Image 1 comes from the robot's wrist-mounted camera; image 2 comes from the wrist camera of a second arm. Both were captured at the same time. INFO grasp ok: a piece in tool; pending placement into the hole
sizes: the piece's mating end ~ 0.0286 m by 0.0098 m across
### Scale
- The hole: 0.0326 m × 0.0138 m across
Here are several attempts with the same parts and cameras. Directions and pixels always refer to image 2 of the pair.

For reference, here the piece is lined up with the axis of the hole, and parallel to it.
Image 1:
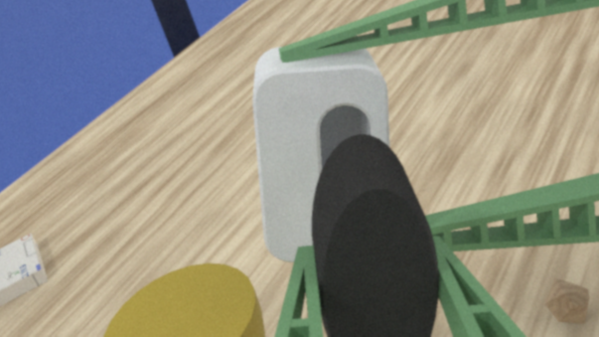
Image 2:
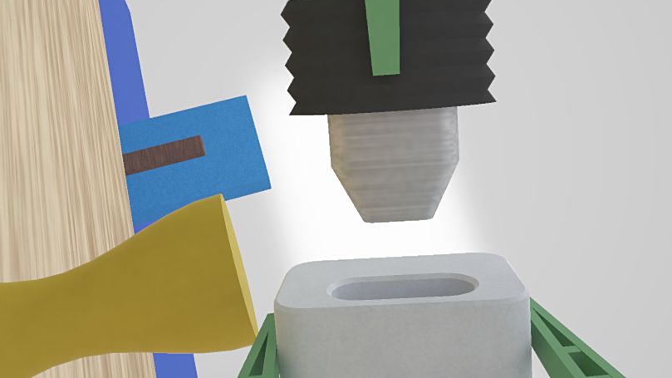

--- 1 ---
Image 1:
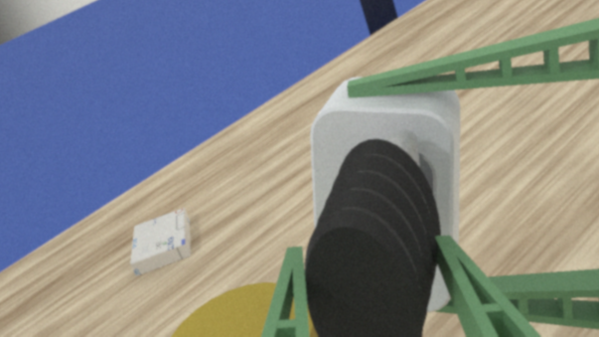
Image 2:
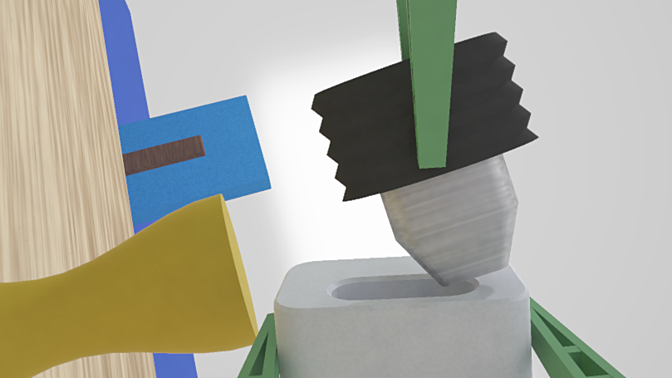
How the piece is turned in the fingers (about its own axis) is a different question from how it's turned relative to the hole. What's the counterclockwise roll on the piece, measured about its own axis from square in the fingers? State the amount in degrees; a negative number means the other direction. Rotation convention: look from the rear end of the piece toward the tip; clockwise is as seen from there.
+5
